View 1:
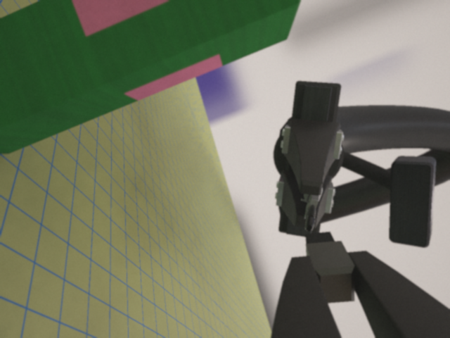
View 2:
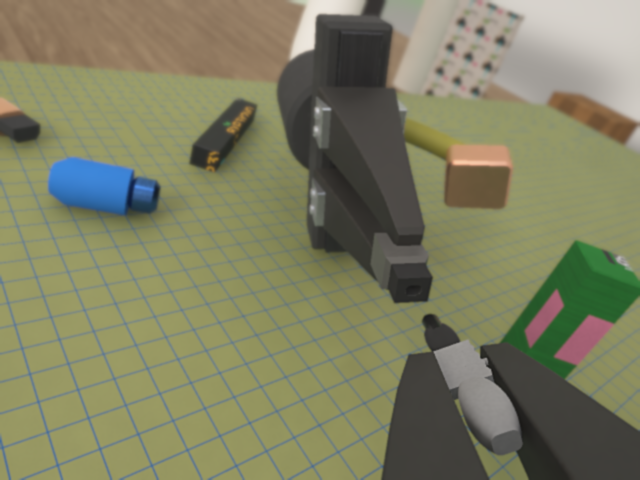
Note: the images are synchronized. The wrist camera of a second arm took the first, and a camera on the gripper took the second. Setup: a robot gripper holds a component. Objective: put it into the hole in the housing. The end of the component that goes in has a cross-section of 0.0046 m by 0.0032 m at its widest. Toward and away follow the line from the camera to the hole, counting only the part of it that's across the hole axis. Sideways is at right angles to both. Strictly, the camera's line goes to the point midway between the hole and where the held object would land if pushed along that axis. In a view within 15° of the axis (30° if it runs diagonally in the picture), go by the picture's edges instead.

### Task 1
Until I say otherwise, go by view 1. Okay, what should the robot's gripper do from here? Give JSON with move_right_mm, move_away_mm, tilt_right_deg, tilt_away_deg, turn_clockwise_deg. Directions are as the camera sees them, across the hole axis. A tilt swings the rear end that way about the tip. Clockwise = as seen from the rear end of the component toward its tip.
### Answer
{"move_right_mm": 0.8, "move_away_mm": 1.2, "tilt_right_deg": -12, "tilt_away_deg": -8, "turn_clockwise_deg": 21}
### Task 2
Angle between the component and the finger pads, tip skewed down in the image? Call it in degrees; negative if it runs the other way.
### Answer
4.6
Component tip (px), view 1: [309, 228]
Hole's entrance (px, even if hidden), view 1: [318, 244]
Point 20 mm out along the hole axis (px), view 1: [307, 218]
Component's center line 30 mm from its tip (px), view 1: [312, 199]
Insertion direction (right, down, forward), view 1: [-0.03, 0.35, -0.94]
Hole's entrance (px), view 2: [413, 290]
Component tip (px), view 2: [428, 317]
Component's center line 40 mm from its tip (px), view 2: [487, 412]
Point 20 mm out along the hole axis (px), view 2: [437, 338]
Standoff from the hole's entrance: 10.6 mm
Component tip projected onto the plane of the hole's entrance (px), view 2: [415, 293]
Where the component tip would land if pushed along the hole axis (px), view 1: [315, 242]
